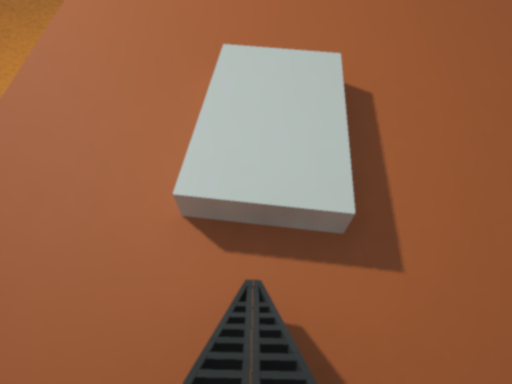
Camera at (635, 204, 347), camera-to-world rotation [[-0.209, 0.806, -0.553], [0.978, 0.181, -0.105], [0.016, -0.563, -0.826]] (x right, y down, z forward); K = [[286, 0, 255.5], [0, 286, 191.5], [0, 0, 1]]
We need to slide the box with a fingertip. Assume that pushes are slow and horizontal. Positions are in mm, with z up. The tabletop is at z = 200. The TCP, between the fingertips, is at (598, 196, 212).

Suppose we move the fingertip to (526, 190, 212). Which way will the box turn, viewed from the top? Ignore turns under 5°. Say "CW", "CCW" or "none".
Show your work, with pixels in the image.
The push goes from (252, 289) to (268, 168).
In the image, it goes mostly up.
The center of mass is at (272, 122).
The push's line passes through the center of mass.
Pushing up, through the center of mass, slides it with almost no turn.
Answer: none

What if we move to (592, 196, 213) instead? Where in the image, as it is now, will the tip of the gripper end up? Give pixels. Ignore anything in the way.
(255, 275)

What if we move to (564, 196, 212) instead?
(267, 224)
